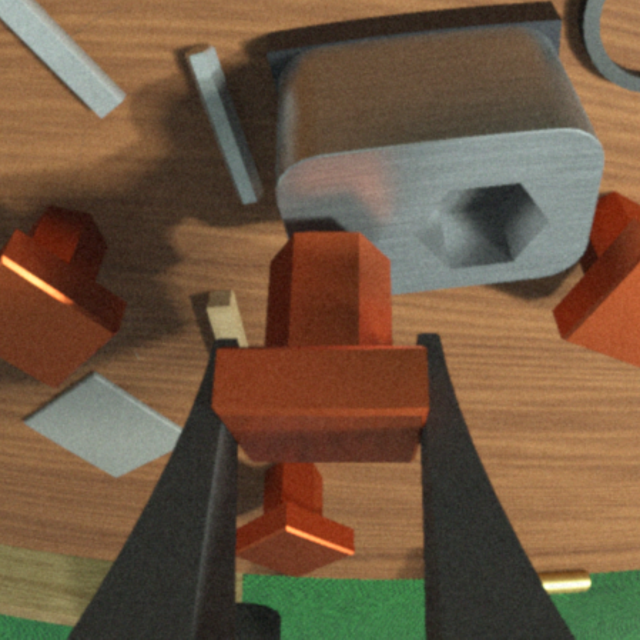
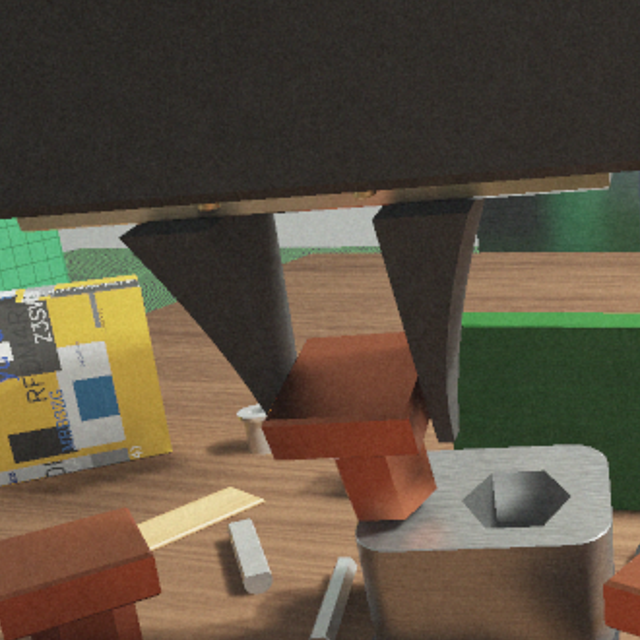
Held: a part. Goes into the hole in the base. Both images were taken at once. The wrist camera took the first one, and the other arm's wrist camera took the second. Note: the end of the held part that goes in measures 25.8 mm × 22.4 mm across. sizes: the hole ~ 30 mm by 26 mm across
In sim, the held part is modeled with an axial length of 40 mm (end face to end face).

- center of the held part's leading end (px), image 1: [329, 260]
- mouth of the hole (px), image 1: [483, 228]
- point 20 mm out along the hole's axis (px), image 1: [500, 303]
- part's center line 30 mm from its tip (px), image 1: [326, 394]
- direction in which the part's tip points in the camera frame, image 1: [0.02, -0.89, 0.46]
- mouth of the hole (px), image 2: [516, 498]
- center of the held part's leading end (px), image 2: [391, 490]
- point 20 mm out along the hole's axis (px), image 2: [510, 435]
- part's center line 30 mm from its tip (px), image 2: [362, 403]
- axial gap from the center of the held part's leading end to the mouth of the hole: 4 mm
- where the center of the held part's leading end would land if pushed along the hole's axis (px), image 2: [393, 502]
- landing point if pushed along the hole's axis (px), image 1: [329, 246]
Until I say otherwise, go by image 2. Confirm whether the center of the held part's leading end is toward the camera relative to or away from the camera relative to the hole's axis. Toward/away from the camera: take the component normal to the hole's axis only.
away
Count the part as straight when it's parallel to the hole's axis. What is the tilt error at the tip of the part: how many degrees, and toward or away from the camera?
7° away from the camera
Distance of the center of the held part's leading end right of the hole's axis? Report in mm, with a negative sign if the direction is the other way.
-33
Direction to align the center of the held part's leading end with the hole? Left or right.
right
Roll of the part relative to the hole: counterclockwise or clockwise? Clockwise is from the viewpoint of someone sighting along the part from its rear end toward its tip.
clockwise
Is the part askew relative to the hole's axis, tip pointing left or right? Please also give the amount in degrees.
right, 6°
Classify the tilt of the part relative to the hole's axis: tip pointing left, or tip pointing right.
right
